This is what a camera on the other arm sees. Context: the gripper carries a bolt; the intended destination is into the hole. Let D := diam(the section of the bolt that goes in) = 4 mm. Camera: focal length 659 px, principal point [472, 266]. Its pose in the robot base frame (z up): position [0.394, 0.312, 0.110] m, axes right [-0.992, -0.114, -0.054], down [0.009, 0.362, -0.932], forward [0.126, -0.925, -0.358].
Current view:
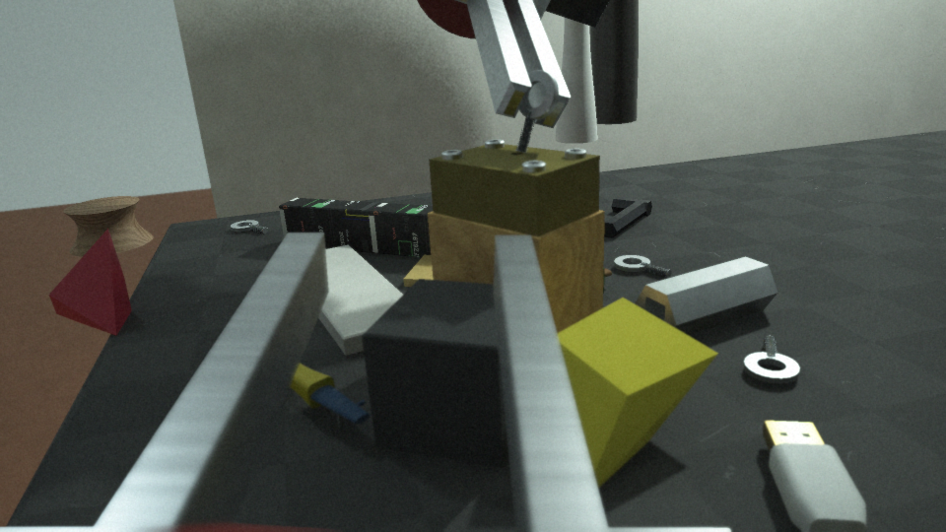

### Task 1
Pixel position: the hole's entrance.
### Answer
[516, 153]
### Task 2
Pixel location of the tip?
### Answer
[521, 151]
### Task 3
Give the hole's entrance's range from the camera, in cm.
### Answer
22.3 cm
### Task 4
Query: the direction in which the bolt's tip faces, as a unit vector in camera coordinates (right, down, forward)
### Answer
[-0.26, 0.93, 0.26]
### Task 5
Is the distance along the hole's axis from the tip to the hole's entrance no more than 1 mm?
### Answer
yes
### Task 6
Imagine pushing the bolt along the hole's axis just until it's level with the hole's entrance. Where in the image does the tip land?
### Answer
[521, 154]
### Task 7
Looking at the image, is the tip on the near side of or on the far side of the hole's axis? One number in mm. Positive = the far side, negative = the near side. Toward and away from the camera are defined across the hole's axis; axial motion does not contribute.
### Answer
-0.9
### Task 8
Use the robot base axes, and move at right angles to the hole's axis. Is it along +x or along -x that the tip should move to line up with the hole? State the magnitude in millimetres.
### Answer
1.5 mm +x
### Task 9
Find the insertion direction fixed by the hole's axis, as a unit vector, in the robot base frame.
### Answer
[0.00, 0.00, -1.00]
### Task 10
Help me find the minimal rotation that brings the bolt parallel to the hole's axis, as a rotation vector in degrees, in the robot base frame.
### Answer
[-7, 17, 0]
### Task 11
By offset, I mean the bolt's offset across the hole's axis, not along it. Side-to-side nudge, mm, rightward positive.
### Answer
-1.5 mm
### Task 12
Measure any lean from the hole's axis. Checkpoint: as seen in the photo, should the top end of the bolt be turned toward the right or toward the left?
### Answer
left
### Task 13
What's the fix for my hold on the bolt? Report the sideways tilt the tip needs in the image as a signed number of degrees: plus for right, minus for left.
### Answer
18°
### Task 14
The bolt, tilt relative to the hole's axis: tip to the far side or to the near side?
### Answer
near side
